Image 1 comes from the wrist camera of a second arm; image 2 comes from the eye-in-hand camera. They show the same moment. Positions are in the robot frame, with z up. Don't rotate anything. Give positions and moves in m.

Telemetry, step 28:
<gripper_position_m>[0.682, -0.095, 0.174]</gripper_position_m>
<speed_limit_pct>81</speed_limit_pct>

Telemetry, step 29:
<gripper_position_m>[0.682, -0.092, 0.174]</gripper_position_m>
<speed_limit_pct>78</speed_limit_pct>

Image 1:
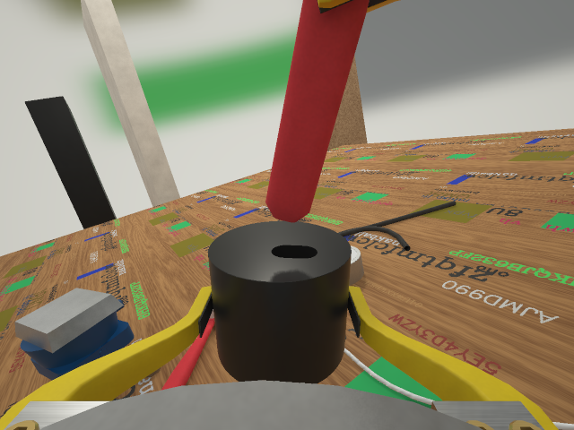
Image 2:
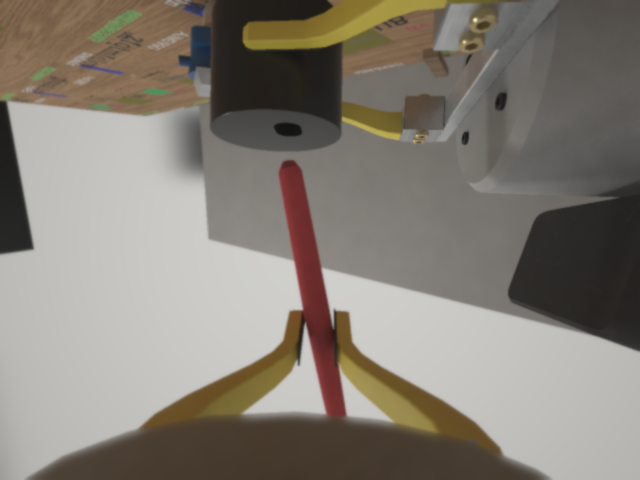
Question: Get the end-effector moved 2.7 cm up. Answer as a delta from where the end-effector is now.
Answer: [0.000, 0.000, 0.027]
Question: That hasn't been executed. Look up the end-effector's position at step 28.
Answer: [0.682, -0.095, 0.174]
